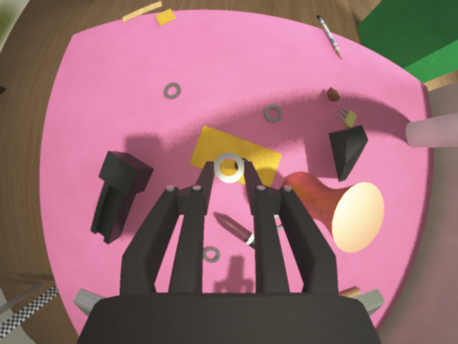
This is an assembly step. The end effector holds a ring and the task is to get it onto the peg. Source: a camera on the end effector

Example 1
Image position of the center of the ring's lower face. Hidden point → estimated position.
(228, 168)
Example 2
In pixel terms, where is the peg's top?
(242, 164)
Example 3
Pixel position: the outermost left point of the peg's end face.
(237, 164)
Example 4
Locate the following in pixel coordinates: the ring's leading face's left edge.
(214, 168)
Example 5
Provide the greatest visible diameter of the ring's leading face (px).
29
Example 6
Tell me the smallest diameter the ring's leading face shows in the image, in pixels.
29
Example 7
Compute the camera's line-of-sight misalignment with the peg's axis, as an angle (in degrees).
5
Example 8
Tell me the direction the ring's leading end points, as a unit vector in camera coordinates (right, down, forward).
[-0.01, 0.14, 0.99]
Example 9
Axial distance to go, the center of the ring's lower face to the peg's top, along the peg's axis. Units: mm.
Can't tell exactly when looking along the axis: about 20 to 40 mm. A look from the side would help.
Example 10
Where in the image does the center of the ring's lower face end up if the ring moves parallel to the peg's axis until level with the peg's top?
(228, 167)
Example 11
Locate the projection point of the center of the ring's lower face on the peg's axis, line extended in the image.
(246, 164)
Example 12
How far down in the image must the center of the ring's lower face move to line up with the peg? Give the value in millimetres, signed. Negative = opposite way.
-3
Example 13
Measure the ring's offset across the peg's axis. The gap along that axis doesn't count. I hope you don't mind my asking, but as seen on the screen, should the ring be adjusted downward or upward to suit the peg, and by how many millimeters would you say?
Upward, 3 mm
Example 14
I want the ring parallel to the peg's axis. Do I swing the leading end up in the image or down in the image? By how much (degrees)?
Unclear from this view: somewhere between 30 deg up and 21 deg down. I'd look again from closer, or from another side.
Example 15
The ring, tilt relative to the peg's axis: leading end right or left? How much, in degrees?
Unclear from this view: probably between 37 deg left and 15 deg right. A closer look or another angle would help.
